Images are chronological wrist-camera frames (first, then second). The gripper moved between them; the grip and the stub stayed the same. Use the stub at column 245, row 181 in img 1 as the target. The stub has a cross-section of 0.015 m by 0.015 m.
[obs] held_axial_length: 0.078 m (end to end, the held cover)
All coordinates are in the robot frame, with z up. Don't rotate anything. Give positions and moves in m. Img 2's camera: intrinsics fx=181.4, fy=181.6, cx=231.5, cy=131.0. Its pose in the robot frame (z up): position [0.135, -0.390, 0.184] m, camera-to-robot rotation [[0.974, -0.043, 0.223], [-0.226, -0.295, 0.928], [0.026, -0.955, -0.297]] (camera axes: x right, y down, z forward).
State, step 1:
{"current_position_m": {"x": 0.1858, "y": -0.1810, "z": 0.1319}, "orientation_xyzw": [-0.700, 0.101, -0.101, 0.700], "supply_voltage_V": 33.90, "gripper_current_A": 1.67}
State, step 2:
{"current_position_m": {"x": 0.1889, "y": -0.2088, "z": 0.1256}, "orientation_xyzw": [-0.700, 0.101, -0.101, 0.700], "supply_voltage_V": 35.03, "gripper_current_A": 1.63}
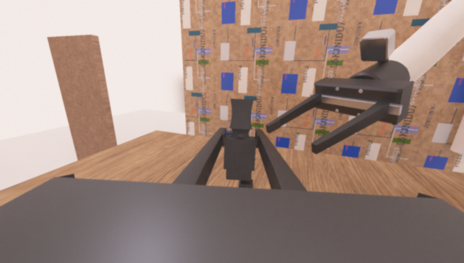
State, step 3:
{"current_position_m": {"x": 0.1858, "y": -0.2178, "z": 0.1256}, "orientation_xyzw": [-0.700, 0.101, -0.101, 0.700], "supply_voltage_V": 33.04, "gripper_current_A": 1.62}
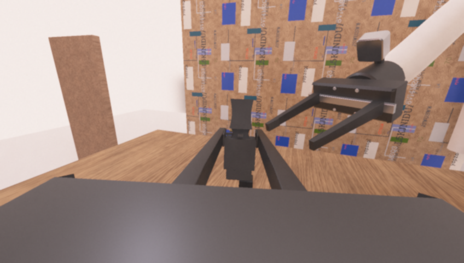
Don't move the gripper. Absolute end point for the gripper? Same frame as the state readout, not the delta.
{"x": 0.1858, "y": -0.2178, "z": 0.1256}
